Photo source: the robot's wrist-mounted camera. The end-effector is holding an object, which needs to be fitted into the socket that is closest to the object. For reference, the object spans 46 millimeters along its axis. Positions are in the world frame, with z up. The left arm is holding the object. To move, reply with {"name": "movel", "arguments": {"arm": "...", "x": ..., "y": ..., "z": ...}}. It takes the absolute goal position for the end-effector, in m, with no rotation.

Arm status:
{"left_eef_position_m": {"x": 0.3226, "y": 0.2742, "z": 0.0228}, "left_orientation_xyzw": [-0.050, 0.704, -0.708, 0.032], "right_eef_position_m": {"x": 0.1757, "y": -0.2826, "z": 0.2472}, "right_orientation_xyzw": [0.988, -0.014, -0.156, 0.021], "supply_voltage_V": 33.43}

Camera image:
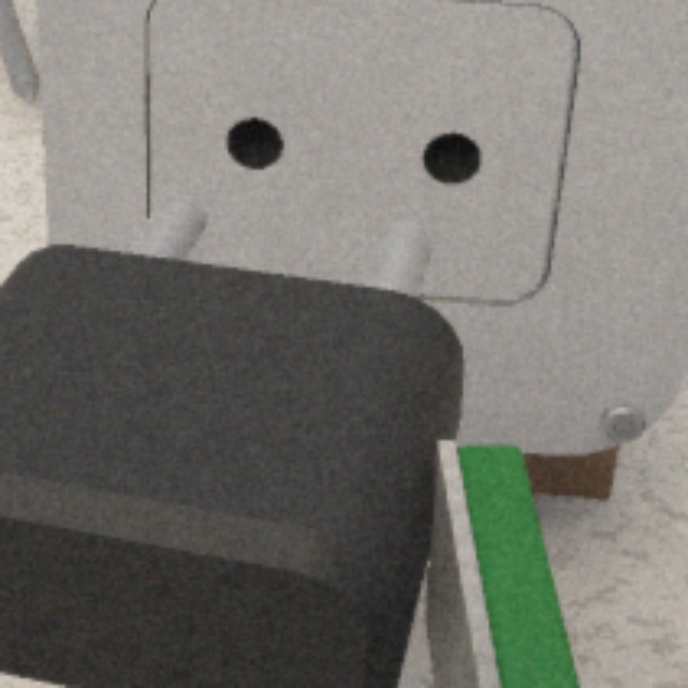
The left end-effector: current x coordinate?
0.3226 m
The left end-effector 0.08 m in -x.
{"name": "movel", "arguments": {"arm": "left", "x": 0.2426, "y": 0.2742, "z": 0.0228}}
